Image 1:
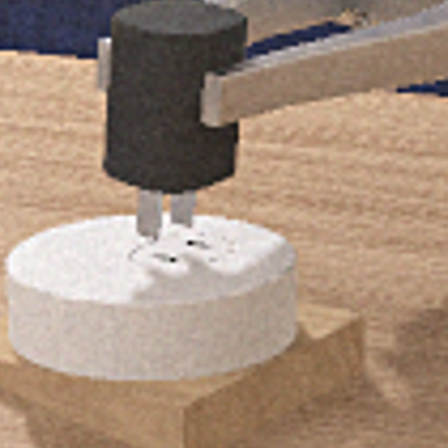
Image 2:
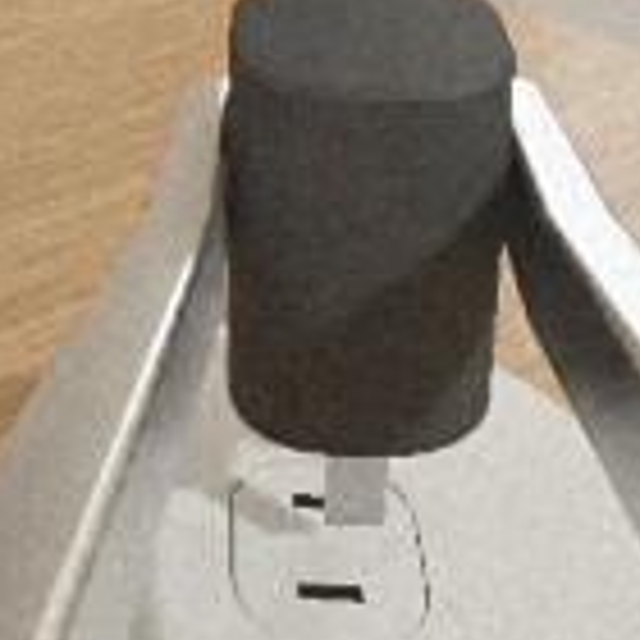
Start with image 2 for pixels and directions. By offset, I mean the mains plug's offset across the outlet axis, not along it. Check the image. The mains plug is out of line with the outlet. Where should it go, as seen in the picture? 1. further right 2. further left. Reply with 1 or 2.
2

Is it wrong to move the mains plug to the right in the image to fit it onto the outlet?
Yes

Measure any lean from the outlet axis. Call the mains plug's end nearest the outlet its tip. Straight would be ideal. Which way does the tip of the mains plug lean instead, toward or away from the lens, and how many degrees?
Away from the lens, 2°

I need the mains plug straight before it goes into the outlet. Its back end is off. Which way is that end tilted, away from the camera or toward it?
Toward the camera.

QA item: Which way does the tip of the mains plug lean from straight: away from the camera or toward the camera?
The tip leans 2° away from the camera.

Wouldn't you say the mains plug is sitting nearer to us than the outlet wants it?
No

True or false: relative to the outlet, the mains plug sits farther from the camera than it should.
True

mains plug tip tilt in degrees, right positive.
6
